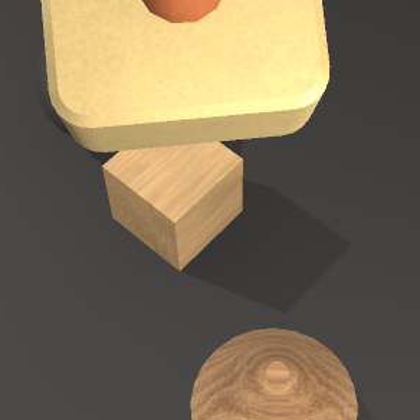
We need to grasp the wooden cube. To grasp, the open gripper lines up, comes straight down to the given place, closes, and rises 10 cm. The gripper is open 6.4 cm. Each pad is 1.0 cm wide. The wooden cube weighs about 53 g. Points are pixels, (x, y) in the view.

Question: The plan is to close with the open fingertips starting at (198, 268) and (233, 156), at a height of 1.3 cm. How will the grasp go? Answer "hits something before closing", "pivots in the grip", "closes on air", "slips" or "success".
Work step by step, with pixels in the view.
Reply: Way in: clear.
The fingers overlap it by 3.2 cm from their tips.
They meet a corner or a slope.
That's too steep for friction to hold.
Answer: slips
